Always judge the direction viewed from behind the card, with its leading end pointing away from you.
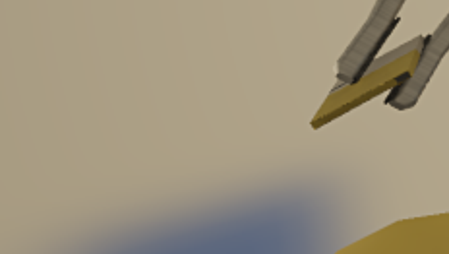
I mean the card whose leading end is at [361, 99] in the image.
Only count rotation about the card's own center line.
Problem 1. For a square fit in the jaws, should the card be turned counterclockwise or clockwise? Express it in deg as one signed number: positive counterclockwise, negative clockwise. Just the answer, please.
-26.5
